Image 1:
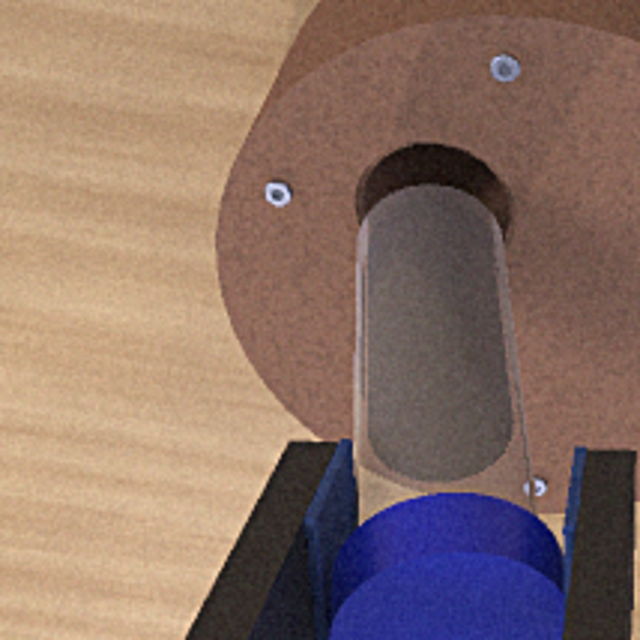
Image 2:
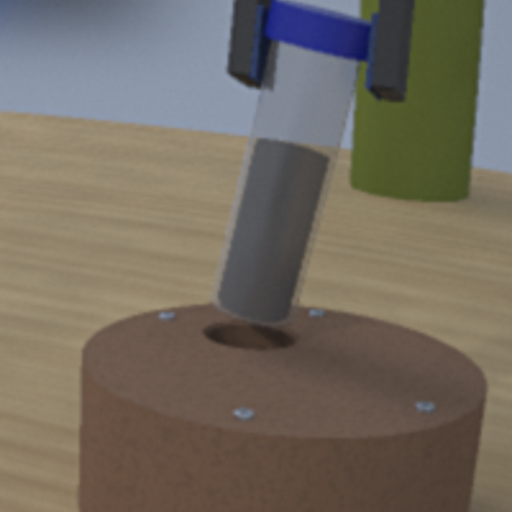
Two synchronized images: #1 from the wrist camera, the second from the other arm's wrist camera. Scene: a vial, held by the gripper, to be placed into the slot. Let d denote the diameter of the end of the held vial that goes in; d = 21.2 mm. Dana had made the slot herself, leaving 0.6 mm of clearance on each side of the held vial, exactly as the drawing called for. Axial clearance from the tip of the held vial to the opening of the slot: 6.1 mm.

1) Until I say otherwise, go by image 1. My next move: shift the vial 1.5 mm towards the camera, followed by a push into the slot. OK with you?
No. Swing the vial's back end 10° left and 4° away from the camera, pivoting on its tip. Then make that move, and push it straight in.
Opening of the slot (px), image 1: [435, 212]
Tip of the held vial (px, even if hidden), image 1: [430, 243]
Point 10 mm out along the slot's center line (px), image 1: [425, 250]
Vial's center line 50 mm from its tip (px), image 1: [443, 473]
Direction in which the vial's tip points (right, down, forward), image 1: [-0.15, -0.61, 0.78]
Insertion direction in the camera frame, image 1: [0.03, -0.62, 0.78]
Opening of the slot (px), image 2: [251, 334]
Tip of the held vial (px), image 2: [251, 312]
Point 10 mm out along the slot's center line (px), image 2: [253, 295]
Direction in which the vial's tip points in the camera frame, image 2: [-0.19, 0.89, 0.42]
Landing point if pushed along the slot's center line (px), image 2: [249, 336]
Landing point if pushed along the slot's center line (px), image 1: [436, 220]
